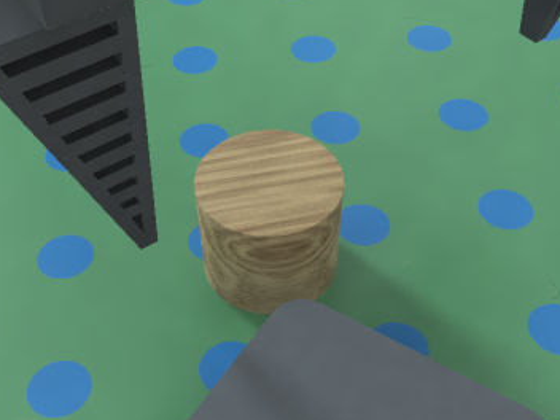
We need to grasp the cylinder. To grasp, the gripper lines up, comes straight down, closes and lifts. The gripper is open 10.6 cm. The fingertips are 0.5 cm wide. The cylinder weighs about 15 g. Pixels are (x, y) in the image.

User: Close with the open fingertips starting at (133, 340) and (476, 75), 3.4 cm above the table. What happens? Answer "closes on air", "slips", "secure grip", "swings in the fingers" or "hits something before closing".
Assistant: closes on air
